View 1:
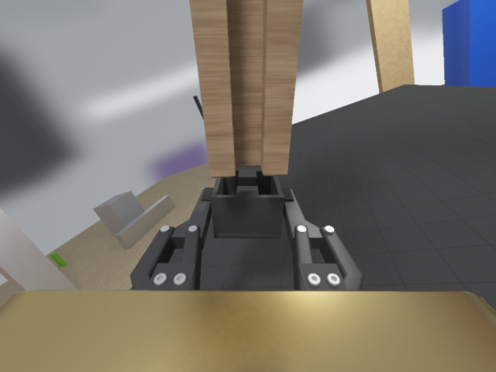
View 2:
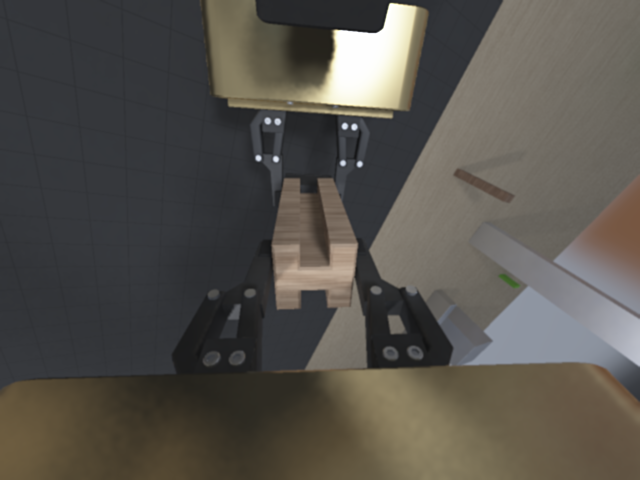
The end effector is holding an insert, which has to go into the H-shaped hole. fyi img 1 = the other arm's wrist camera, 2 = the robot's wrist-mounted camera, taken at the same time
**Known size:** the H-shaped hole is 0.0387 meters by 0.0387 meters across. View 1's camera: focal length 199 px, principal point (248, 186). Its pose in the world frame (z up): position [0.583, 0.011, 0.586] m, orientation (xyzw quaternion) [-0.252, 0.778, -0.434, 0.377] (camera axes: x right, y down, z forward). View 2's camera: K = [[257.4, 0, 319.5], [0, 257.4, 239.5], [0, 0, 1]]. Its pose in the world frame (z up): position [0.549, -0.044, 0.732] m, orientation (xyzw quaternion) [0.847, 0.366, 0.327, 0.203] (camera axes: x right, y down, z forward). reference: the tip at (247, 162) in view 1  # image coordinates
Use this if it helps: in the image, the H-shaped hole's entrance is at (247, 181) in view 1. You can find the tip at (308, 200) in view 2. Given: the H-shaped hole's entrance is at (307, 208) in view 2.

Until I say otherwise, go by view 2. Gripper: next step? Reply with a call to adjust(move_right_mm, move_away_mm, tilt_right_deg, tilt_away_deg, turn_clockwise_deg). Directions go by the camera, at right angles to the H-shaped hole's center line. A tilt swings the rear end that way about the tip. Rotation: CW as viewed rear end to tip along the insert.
adjust(-1.0, 16.4, -1, 2, 3)
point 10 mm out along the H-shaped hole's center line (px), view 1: (247, 168)
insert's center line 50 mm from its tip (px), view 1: (245, 62)
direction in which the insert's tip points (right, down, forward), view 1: [0.01, 0.87, 0.50]
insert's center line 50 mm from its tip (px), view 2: (310, 228)
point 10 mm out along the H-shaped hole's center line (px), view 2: (307, 213)
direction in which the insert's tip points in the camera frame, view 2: [-0.07, -0.49, 0.87]
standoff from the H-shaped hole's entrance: 20.1 mm
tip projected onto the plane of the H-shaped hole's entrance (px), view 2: (308, 191)
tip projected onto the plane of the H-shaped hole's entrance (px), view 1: (247, 192)
